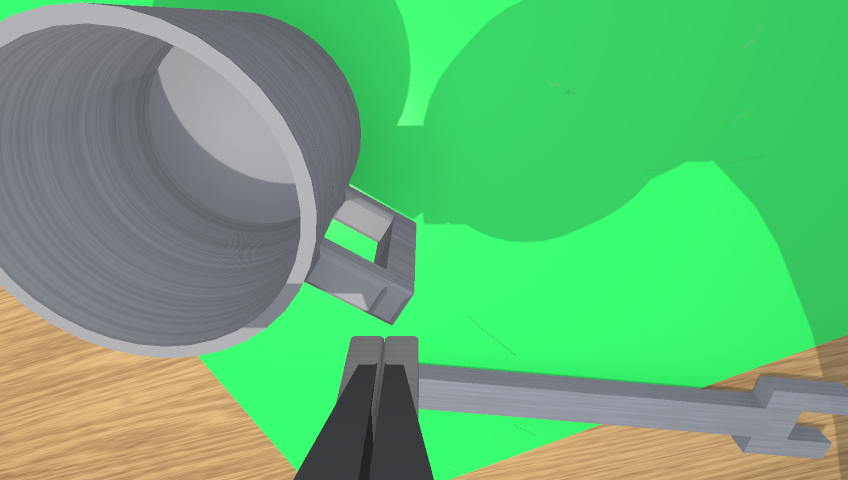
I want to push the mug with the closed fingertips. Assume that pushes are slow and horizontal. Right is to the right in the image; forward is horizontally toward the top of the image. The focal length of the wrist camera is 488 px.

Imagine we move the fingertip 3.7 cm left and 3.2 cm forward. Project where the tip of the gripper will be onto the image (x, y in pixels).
(224, 251)

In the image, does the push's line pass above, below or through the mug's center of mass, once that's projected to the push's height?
Through it

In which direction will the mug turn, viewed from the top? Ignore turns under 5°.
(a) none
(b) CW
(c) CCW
a
